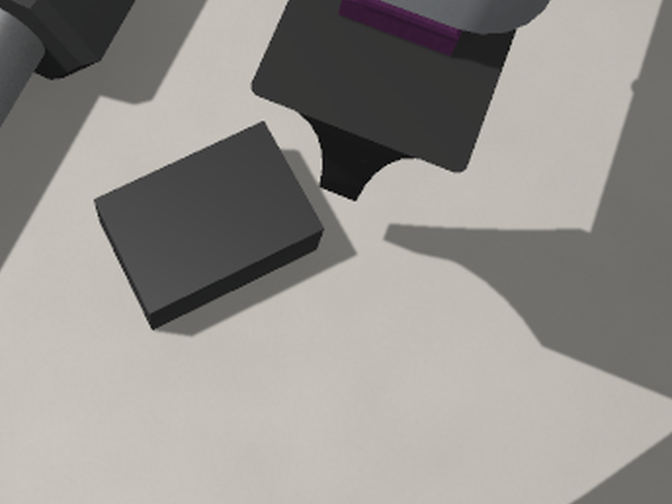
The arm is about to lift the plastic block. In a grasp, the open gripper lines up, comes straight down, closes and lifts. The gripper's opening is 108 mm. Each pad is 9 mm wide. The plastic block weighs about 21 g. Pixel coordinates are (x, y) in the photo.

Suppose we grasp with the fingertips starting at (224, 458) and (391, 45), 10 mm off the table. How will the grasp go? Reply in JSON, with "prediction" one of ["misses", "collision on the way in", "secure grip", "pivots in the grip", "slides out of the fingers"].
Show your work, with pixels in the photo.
Way in: clear.
The fingers overlap it by 7 mm from their tips.
They meet a corner or a slope.
That's too steep for friction to hold.
Answer: {"prediction": "slides out of the fingers"}
